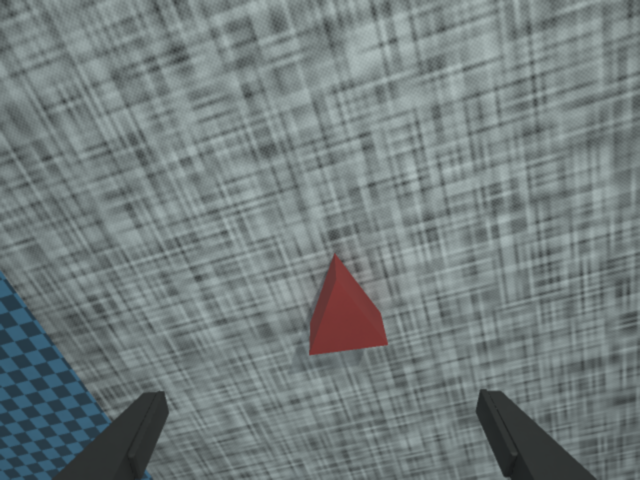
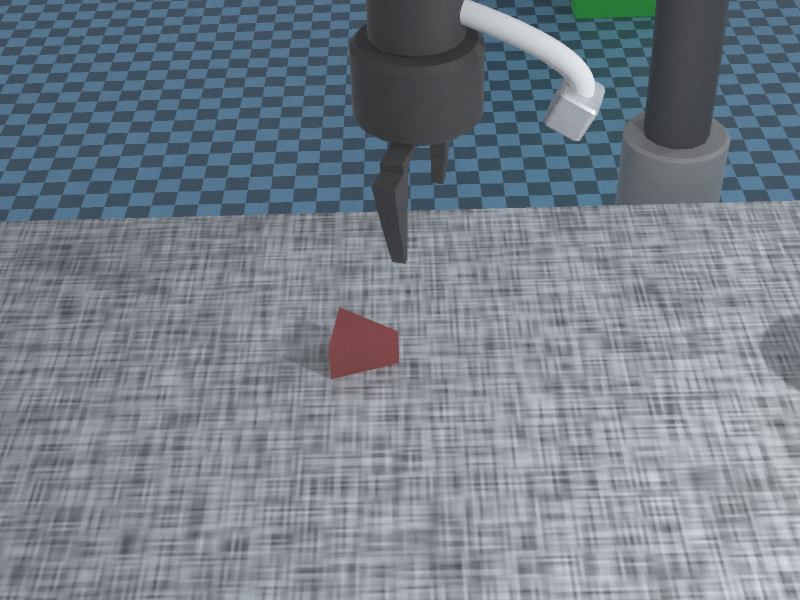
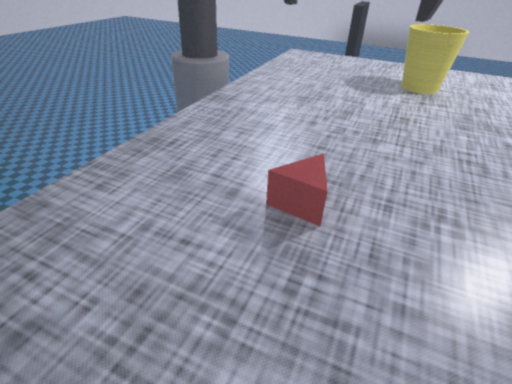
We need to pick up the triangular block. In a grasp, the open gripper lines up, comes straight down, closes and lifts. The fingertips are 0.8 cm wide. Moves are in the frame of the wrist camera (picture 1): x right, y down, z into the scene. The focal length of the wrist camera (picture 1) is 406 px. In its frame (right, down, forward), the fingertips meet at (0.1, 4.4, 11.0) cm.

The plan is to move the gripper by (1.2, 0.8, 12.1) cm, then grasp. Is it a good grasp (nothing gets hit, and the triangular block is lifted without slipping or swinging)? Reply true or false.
true

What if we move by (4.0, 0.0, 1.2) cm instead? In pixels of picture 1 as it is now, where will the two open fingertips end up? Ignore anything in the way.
(315, 385) and (594, 383)

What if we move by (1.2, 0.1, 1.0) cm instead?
(219, 392) and (503, 390)
